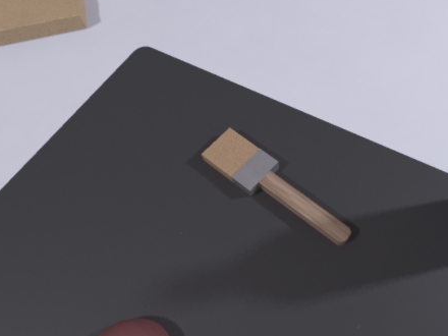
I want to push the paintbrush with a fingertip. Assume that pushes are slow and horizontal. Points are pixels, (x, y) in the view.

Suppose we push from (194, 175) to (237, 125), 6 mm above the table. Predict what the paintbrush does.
It slides, and turns clockwise by about 30° (seen from above).
